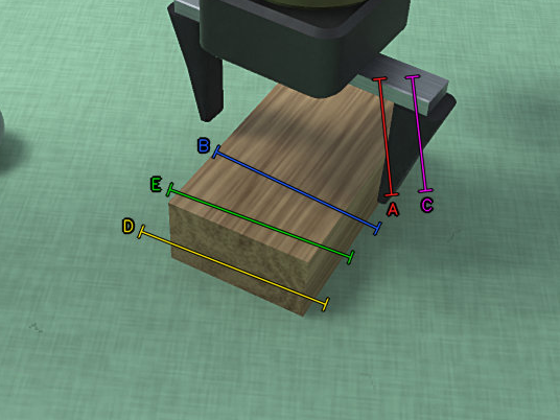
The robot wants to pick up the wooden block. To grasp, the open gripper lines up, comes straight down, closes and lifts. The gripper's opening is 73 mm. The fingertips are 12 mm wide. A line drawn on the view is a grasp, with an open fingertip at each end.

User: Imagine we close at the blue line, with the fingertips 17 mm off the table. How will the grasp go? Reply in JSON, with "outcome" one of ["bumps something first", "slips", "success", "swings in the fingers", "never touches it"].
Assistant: {"outcome": "success"}
